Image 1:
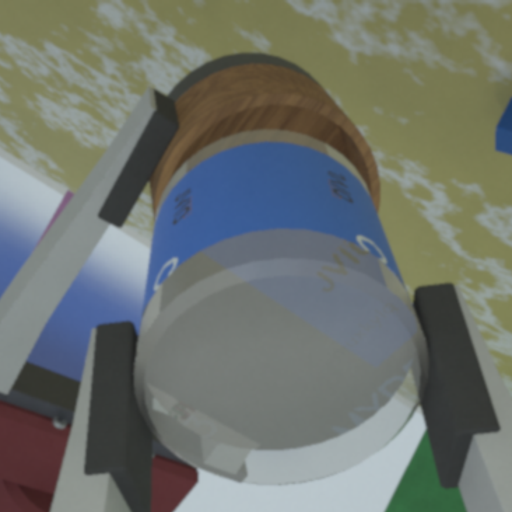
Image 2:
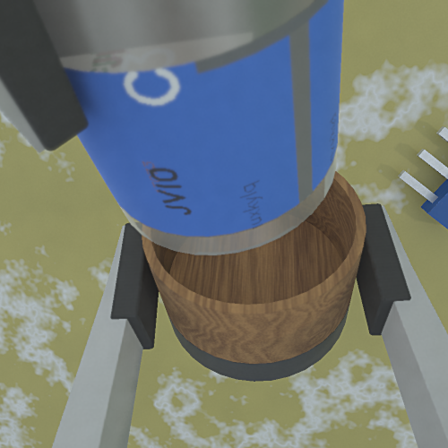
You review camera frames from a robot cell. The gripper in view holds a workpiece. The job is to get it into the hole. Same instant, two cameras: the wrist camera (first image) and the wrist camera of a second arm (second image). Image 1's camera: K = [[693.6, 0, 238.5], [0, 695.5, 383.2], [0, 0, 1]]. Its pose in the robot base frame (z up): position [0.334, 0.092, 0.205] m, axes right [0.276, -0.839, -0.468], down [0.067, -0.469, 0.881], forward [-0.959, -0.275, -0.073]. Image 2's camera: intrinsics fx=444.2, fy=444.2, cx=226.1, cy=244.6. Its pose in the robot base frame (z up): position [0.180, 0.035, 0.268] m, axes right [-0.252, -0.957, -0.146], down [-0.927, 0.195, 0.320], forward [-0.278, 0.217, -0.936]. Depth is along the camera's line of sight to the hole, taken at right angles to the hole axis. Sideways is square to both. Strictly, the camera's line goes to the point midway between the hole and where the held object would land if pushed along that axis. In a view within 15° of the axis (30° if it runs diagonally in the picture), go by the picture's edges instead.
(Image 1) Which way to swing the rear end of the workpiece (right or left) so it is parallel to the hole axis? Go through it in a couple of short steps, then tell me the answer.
Leading end at (264, 235)
50 mm back along its center line: (278, 361)
If it were straight, that would be at (310, 352)
The difference has a component of 32.9 px left
At about 5.14 px/mm, that's 32.9 / 5.14 = 6.4 mm
Its rear end leans asin(6.4 / 50) = 7° that way, so its leading end points right
Answer: right
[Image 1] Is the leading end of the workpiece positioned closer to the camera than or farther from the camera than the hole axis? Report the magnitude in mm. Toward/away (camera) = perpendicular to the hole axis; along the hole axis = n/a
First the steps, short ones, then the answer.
Image 1: leading end at (264, 235), hole at (269, 213)
Image 2: leading end at (224, 167), hole at (251, 217)
Let g be the gap along the axis, d the offset away from image 1's camera, and s the offset to the right in image 1
s ≈ -3.4 mm
In image 1 it looks 4.5 mm out along the axis: 0.46 g + 0.89 d + 0.02 s = 4.5
In image 2 it looks 13.1 mm out along the axis: 0.68 g - 0.42 d + 0.6 s = 13.1
Solving: g = 19.3 mm, d = -4.8 mm
Answer: closer, 4.8 mm
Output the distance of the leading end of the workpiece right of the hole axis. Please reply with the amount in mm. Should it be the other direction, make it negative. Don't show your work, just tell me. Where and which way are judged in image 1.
-3.4
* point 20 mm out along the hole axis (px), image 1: (283, 246)
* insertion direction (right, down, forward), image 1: [-0.15, -0.62, 0.77]
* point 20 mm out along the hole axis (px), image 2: (247, 162)
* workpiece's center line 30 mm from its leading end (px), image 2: (197, 61)
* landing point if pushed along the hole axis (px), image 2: (230, 219)
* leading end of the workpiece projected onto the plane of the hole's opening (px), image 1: (251, 203)
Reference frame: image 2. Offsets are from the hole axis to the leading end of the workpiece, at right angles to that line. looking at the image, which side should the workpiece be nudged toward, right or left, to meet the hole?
right
